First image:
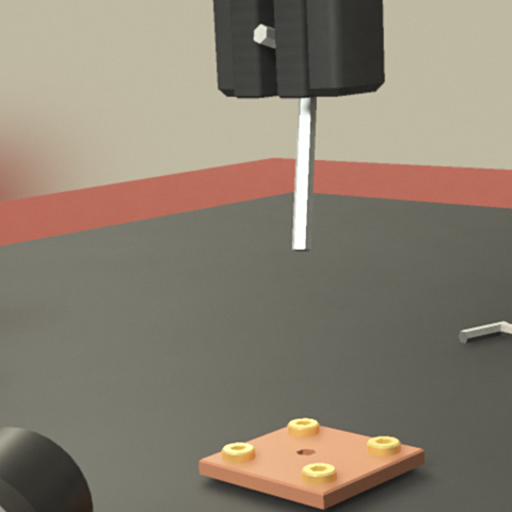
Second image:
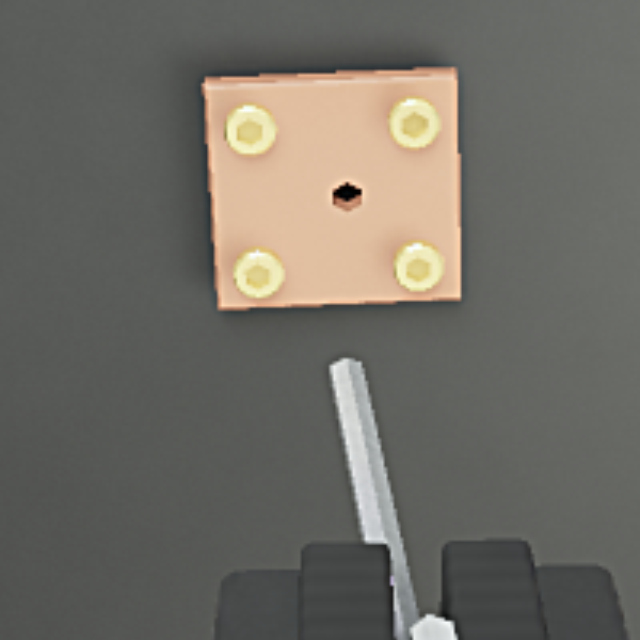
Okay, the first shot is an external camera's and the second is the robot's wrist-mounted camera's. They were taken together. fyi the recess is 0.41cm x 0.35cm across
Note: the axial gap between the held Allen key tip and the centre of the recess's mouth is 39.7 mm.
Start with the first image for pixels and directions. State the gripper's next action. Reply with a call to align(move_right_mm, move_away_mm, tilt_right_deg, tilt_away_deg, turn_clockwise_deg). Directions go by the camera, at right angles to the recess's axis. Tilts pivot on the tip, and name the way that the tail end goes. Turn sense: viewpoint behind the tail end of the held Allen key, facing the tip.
align(-0.6, 0.2, -5, -18, -2)
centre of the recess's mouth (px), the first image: [306, 452]
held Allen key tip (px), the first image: [301, 250]
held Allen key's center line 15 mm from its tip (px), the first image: [304, 171]
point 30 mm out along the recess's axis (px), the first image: [300, 301]
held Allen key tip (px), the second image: [345, 369]
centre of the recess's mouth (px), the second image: [347, 197]
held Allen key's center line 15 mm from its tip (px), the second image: [372, 494]
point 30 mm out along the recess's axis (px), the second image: [350, 317]
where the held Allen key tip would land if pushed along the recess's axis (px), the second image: [342, 199]
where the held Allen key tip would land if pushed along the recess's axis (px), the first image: [309, 452]
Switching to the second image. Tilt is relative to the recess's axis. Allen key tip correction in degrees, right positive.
8
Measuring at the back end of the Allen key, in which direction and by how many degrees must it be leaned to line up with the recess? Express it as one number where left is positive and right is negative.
+8°
